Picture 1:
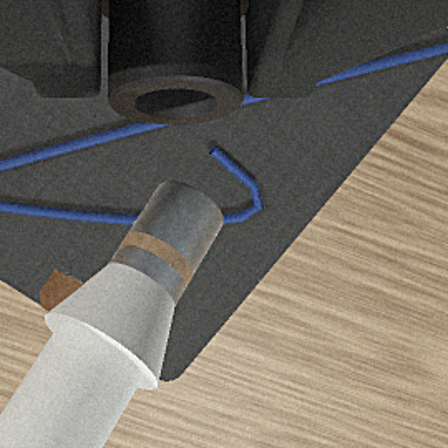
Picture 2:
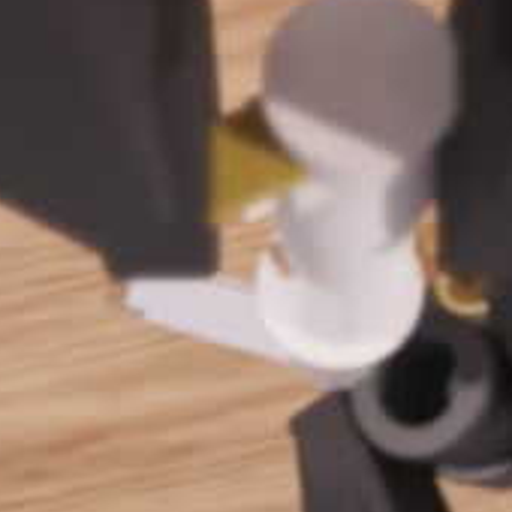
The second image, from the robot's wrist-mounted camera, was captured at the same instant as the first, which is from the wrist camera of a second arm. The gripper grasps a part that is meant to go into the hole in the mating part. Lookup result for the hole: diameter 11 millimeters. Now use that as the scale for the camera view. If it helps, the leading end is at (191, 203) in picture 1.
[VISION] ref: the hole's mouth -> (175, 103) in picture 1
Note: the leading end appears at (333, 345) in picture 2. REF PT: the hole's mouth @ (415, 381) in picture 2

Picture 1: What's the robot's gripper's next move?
Tilt the part's back end 29° right and 14° away from the camera, pivoting on its leading end. Shift the part 2 mm left and 4 mm towards the camera. Then guide it straight in.
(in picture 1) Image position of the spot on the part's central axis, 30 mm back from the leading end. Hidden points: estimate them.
(67, 404)
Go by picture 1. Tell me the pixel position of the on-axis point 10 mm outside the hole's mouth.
(176, 177)
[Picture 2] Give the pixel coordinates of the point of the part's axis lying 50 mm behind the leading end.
(349, 191)
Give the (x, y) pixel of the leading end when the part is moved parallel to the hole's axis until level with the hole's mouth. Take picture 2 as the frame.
(388, 363)
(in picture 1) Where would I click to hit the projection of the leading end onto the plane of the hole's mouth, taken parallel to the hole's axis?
(190, 113)
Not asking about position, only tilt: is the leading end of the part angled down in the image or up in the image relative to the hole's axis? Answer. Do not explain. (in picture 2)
down
